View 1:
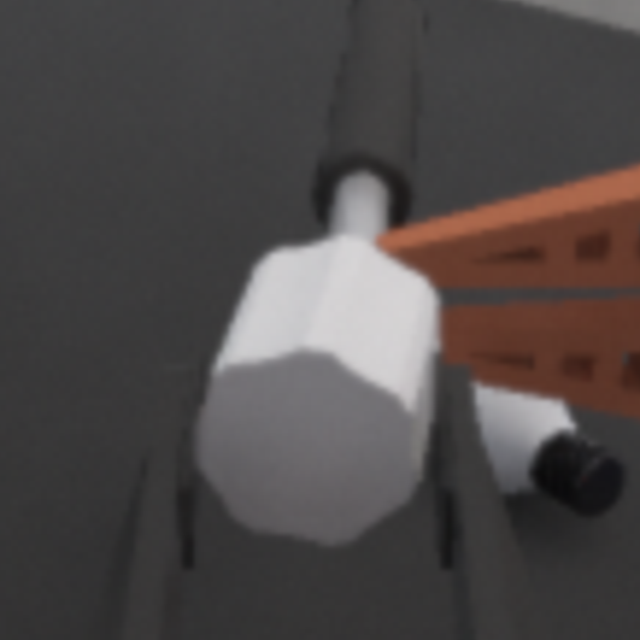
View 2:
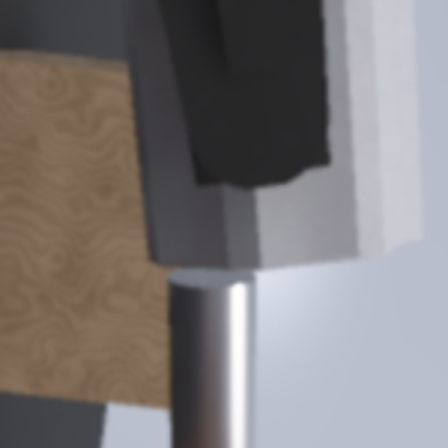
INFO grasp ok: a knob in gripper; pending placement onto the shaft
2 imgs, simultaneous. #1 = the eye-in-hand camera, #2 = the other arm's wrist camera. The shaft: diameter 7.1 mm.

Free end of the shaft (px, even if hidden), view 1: [338, 368]
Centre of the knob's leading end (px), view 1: [340, 329]
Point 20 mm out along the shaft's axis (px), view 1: [325, 460]
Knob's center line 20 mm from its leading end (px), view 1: [308, 433]
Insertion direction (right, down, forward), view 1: [0.07, -0.38, 0.92]
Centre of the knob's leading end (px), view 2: [283, 246]
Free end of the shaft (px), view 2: [212, 276]
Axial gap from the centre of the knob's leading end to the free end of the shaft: 2.4 mm
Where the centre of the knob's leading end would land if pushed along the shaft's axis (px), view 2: [283, 276]
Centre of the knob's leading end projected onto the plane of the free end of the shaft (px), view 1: [341, 320]
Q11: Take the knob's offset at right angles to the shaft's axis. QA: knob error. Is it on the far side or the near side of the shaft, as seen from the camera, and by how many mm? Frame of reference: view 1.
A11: Near side, 5.7 mm
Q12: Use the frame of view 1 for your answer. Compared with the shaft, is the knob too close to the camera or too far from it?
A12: Too close
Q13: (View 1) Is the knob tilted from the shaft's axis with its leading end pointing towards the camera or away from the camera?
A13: Towards
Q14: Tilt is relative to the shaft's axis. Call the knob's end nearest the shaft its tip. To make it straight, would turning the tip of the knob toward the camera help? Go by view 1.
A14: No
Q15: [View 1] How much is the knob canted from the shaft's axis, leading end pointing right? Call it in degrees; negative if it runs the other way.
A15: 4
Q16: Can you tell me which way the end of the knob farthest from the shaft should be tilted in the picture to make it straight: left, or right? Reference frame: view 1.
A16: Right
